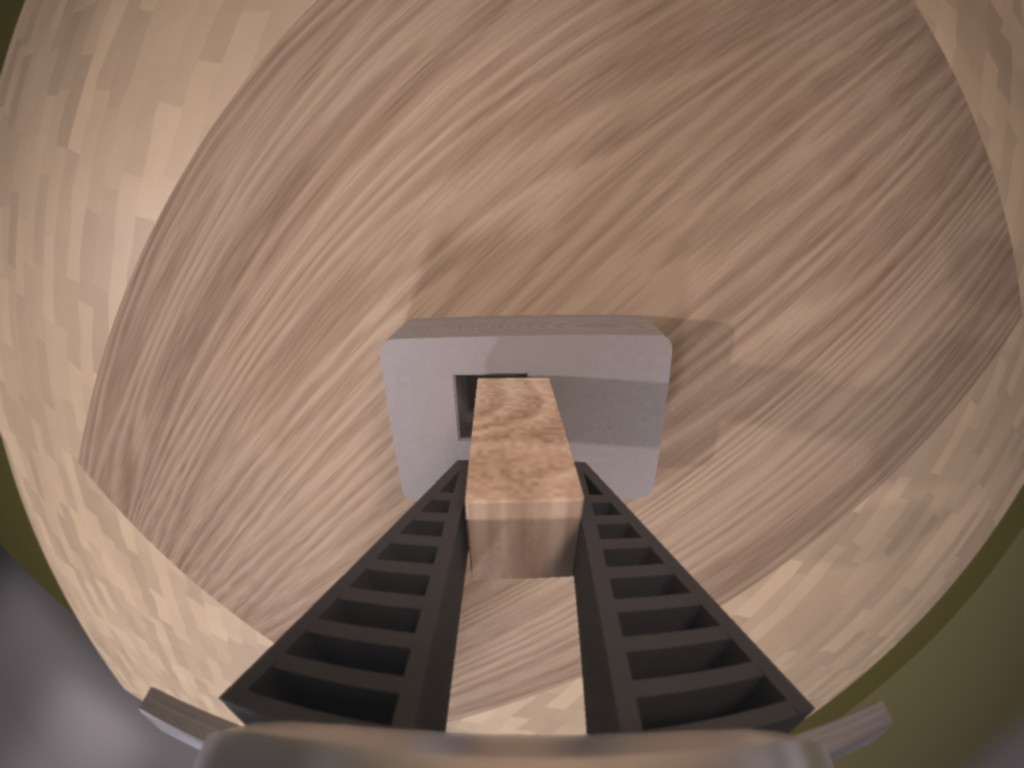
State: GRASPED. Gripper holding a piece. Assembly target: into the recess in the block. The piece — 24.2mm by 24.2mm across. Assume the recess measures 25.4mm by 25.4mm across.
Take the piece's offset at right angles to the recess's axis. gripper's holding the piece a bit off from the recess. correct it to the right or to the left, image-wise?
to the left

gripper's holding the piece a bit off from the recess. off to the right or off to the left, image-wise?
to the right

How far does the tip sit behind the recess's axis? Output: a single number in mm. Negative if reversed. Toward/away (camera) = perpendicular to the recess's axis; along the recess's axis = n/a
-2

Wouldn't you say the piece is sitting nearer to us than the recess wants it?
Yes

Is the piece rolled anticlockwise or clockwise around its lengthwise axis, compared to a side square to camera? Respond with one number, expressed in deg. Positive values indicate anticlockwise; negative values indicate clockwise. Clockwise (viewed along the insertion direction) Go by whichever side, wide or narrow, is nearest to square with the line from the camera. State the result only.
-4

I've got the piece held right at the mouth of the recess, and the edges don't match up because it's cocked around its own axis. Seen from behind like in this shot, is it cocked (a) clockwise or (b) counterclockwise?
a

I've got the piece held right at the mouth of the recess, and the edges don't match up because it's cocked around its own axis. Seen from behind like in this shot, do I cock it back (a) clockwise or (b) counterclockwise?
b

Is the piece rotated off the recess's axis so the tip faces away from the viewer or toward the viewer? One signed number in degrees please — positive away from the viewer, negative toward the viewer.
0
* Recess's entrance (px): (492, 408)
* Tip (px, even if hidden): (513, 409)
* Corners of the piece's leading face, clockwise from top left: (479, 379), (547, 378), (544, 437), (481, 438)
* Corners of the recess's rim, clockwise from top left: (454, 376), (527, 374), (528, 438), (460, 439)
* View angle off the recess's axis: 26 degrees
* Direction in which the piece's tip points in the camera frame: [-0.03, -0.38, 0.92]
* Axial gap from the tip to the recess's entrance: 3 mm
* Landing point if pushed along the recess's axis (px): (513, 405)
